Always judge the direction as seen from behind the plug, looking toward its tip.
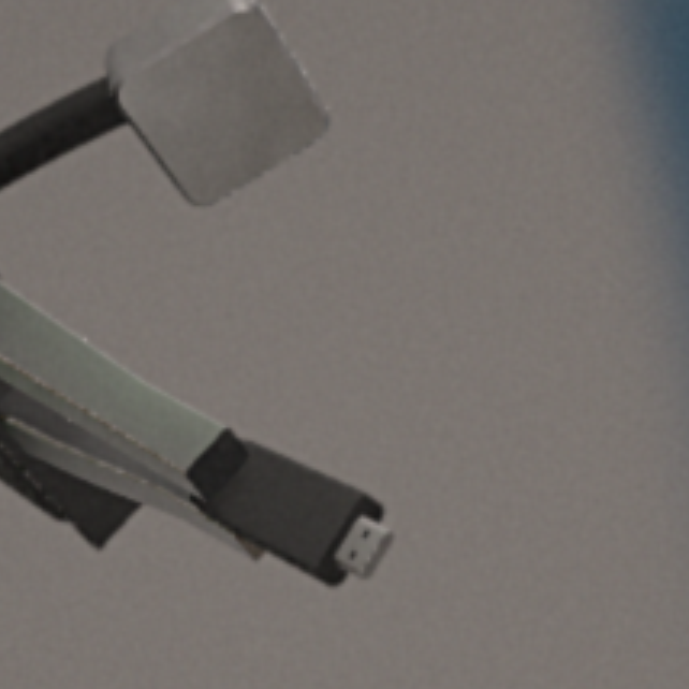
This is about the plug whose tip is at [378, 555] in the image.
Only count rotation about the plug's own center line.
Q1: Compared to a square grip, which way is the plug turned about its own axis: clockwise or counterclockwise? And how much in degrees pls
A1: clockwise, 13 degrees
